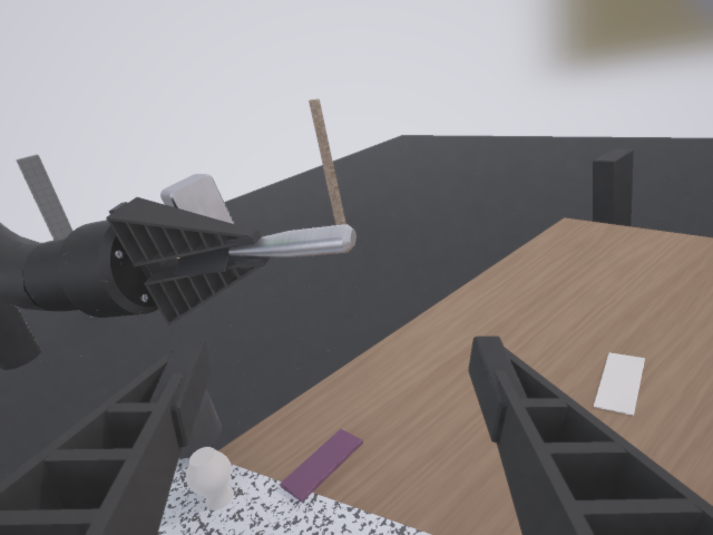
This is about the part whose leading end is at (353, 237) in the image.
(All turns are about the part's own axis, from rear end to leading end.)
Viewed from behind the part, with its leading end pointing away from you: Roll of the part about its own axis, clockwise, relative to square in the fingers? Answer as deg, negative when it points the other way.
27
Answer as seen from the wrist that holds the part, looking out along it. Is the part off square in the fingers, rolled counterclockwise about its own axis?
No
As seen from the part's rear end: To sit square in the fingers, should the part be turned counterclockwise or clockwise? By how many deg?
Counterclockwise, 27 degrees
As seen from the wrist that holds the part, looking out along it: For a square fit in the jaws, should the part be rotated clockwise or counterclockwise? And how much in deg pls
Counterclockwise, 27 degrees
